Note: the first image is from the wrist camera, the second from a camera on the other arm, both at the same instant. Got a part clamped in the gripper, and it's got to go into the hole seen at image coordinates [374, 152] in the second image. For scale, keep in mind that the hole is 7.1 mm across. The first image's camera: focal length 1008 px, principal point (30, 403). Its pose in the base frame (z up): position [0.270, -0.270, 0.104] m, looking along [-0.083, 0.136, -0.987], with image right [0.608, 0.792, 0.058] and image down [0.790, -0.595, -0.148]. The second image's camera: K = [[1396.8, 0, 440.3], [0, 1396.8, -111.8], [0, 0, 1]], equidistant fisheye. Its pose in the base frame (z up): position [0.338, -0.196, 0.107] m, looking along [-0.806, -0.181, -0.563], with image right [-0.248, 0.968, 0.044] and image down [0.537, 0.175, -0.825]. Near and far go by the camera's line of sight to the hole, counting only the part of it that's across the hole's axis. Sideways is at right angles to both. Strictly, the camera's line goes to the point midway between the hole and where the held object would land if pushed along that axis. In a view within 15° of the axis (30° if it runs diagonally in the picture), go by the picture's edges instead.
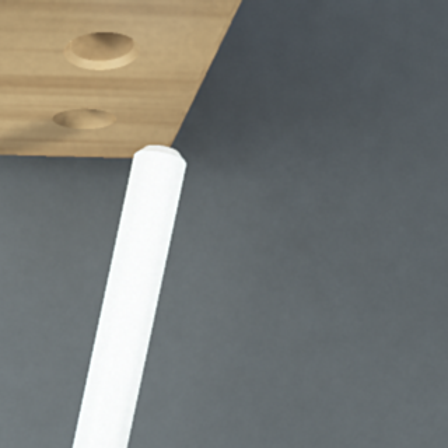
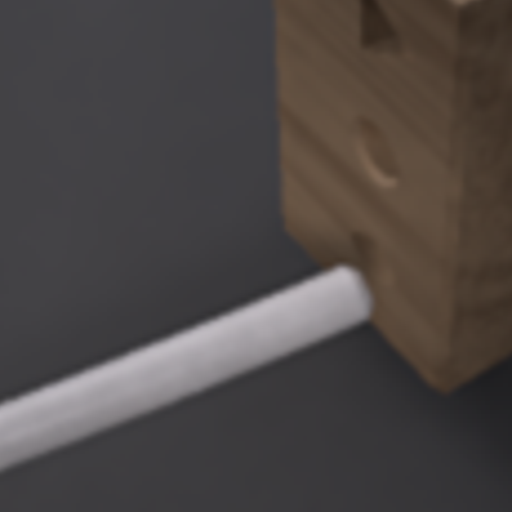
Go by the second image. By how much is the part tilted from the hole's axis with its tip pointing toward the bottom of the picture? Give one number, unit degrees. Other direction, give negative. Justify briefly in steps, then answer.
Tip at (364, 288)
30 mm back along its center line: (106, 396)
If it were straight, that would be at (121, 416)
The difference has a component of 22.2 px toward the top of the picture
At about 9.72 px/mm, that's 22.2 / 9.72 = 2.3 mm
Its tail end leans asin(2.3 / 30) = 4° that way, so its tip points toward the bottom of the picture
=> 4

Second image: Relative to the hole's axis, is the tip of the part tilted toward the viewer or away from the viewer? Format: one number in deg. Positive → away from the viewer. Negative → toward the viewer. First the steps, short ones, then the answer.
If it were straight, the part would be seen about 68° from end-on
It's seen about 81° from end-on
Its tail end leans 81 - 68 = 13° away from the viewer, so its tip points toward the viewer
=> -13
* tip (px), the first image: (161, 151)
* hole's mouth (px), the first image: (101, 51)
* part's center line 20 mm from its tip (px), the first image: (128, 312)
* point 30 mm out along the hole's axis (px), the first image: (104, 312)
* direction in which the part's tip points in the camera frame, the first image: [0.21, -0.98, 0.02]
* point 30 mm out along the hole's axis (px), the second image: (132, 270)
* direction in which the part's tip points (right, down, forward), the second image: [0.89, -0.33, 0.31]
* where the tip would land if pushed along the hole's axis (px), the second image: (419, 258)
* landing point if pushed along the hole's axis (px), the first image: (160, 93)

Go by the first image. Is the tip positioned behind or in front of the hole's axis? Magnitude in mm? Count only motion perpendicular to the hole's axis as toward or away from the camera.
11.1 mm behind

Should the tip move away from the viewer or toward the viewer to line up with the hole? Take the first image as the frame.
toward
